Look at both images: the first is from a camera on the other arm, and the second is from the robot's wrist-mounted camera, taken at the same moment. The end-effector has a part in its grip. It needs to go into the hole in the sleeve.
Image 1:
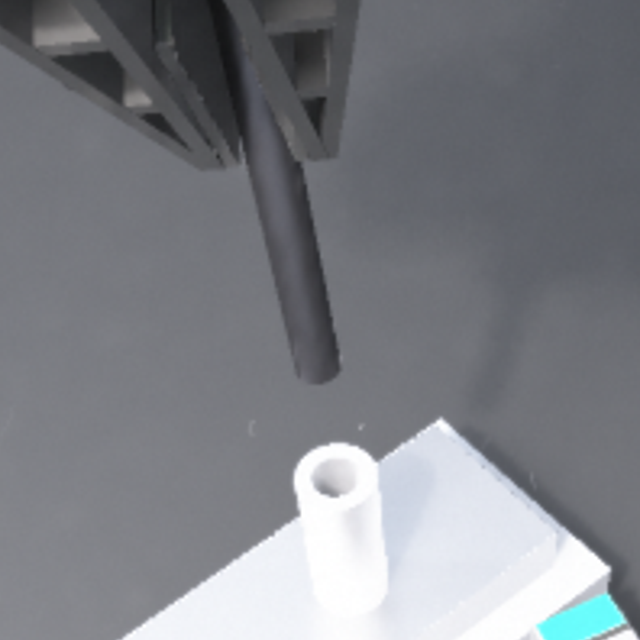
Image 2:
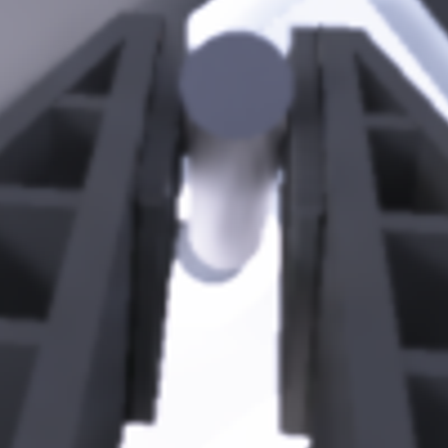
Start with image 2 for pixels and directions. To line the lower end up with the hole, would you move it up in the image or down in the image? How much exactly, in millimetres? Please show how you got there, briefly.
Lower end at (228, 231), hole at (212, 246)
Gap along the axis ≈ 28.6 mm
Pushed straight in, it lands at (211, 256)
Its miss has a component of 9.7 px down in the image
Scale that way ≈ 9.26 px/mm
Offset = 9.7 / 9.26 = 1.0 mm
=> 1.0 mm up

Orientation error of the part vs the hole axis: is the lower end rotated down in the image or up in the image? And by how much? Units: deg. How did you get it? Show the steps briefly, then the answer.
Lower end at (228, 231)
50 mm back along its center line: (233, 136)
If it were straight, that would be at (271, 167)
The difference has a component of 31.5 px up in the image
At about 13.79 px/mm, that's 31.5 / 13.79 = 2.3 mm
Its upper end leans asin(2.3 / 50) = 3° that way, so its lower end points down in the image
=> 3 deg down
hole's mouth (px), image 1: (335, 477)
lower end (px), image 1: (318, 367)
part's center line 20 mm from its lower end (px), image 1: (296, 267)
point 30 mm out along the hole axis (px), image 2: (230, 219)
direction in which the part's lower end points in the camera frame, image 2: [0.08, 0.26, 0.96]
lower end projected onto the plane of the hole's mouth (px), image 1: (335, 481)
